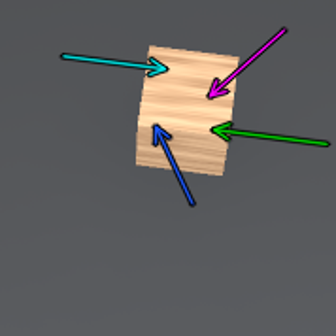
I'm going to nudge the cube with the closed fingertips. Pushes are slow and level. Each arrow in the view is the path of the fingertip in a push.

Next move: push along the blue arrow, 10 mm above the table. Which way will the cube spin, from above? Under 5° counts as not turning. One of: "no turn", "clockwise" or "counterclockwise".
clockwise
